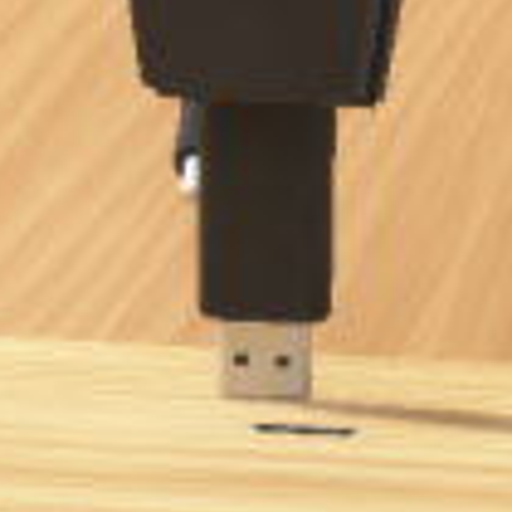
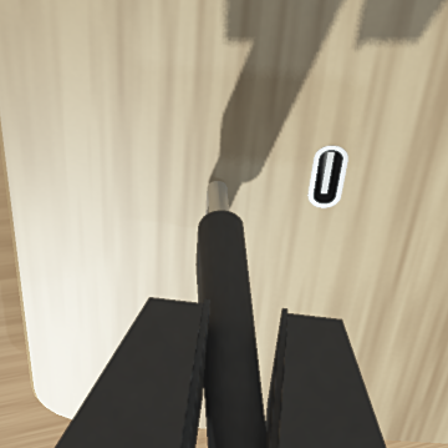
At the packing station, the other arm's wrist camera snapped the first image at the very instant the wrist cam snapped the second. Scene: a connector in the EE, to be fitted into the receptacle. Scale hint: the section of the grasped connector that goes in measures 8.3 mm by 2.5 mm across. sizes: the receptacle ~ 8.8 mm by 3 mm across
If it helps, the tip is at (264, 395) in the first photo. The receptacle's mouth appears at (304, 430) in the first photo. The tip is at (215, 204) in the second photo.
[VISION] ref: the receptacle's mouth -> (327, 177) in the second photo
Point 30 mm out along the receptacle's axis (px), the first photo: (314, 45)
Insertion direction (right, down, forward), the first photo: [-0.04, 0.96, 0.27]
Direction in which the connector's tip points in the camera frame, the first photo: [-0.03, 0.93, 0.36]
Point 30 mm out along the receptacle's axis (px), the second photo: (337, 364)
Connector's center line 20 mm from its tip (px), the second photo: (225, 321)
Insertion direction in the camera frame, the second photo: [0.03, -0.75, 0.66]
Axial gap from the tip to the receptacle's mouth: 0.3 mm
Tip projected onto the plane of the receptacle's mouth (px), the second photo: (215, 203)
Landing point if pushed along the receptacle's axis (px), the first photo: (264, 398)
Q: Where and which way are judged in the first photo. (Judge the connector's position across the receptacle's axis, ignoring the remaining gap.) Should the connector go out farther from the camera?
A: No
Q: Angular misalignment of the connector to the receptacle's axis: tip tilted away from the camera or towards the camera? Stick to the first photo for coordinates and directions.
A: Away
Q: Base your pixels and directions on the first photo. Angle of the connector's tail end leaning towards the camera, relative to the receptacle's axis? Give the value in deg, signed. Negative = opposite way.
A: 6
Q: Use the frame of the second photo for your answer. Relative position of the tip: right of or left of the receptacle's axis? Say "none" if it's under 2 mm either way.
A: Left
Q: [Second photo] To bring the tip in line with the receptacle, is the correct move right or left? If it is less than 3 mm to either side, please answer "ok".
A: Right
